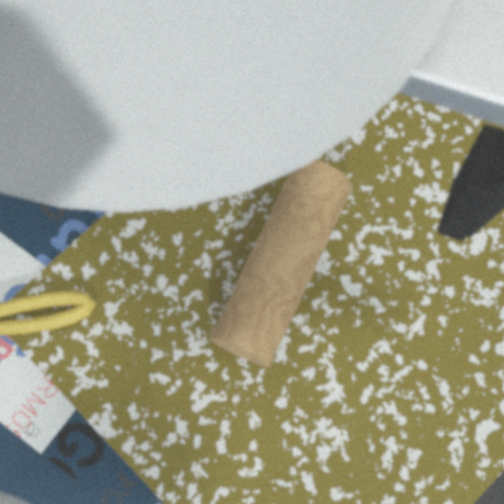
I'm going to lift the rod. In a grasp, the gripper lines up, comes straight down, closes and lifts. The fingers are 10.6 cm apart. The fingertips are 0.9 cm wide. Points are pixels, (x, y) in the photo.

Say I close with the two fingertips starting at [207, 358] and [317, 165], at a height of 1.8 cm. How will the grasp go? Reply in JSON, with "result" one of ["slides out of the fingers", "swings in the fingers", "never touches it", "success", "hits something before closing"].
{"result": "success"}
